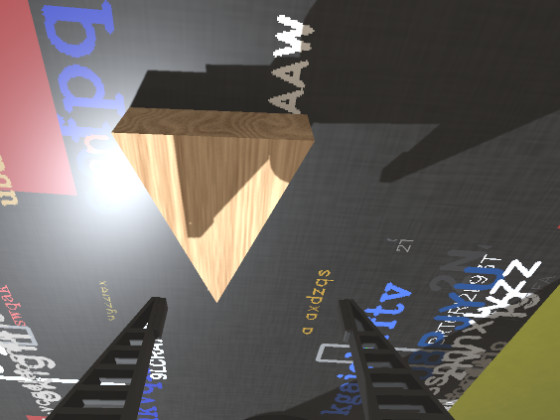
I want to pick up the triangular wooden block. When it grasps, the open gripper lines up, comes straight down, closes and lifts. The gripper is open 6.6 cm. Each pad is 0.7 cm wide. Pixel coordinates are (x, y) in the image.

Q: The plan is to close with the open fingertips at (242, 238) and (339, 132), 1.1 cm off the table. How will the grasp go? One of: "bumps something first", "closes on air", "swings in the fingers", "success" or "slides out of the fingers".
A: bumps something first
